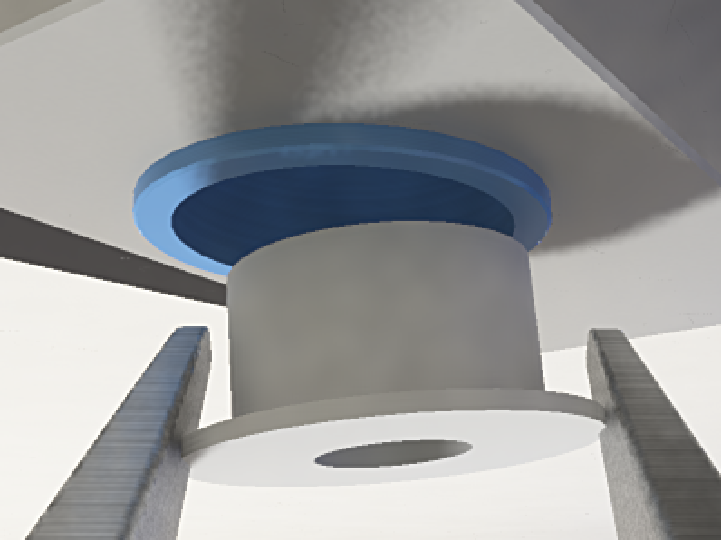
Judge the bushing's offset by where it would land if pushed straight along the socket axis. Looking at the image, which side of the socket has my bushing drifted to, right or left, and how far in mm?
Right, 4 mm

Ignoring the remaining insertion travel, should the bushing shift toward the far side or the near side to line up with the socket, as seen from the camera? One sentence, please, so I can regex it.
It should shift toward the near side.

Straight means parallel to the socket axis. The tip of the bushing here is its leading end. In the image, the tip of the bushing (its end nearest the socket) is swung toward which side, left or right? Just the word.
left

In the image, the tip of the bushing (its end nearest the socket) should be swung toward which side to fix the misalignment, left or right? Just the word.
right

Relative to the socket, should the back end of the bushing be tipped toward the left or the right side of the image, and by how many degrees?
Toward the left side, 4 degrees
